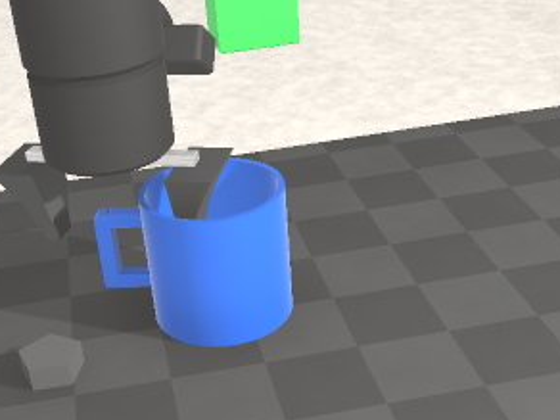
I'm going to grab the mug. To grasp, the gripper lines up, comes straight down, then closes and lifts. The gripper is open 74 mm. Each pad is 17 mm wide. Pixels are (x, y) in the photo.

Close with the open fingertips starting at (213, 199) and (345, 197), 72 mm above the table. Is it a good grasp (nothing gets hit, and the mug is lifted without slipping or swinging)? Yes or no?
Yes
